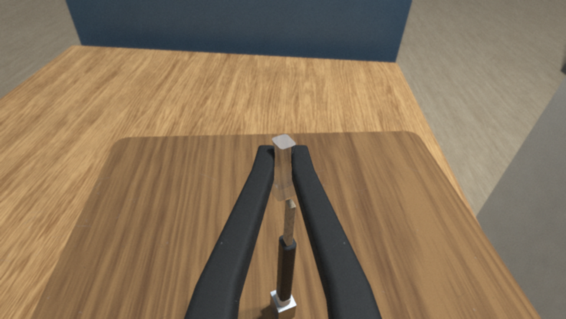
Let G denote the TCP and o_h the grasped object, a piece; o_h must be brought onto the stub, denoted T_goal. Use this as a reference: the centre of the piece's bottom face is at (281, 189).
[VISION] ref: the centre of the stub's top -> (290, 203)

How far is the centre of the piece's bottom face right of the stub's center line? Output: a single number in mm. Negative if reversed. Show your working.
Bottom at (281, 189), stub at (290, 203)
Gap along the axis ≈ 0.1 mm
Pushed straight on, it lands at (281, 189)
Its miss has a component of 10.1 px left
Scale that way ≈ 1.86 px/mm
Offset = 10.1 / 1.86 = 5.4 mm
Answer: -5.4
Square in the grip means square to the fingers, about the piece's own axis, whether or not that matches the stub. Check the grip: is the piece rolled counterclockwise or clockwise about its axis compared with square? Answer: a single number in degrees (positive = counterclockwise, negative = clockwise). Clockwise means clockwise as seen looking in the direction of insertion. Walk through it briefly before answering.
Across its bottom, its midline runs from (271, 193) to (291, 185)
Square in the fingers, that would run from (270, 189) to (292, 189)
So it's rolled about 31° counterclockwise
Answer: 31
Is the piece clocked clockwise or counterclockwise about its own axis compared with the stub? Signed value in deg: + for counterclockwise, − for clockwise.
7
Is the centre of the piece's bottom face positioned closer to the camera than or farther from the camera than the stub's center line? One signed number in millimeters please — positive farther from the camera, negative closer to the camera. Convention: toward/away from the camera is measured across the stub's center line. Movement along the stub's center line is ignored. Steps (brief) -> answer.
Bottom at (281, 189), stub at (290, 203)
Gap along the axis ≈ 0.1 mm
Pushed straight on, it lands at (281, 189)
Its miss has a component of 13.2 px farther from the camera
Scale that way ≈ 1.37 px/mm
Offset = 13.2 / 1.37 = 9.6 mm
Answer: 9.6
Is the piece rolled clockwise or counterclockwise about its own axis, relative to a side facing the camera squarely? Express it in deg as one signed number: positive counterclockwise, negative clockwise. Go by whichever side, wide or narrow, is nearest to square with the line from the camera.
33
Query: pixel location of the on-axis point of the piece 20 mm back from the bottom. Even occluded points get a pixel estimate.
(282, 161)
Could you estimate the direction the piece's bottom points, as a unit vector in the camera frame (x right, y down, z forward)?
[-0.04, 0.76, 0.65]
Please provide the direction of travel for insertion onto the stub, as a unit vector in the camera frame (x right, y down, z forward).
[-0.04, 0.76, 0.65]
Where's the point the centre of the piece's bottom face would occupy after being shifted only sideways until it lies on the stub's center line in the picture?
(290, 203)
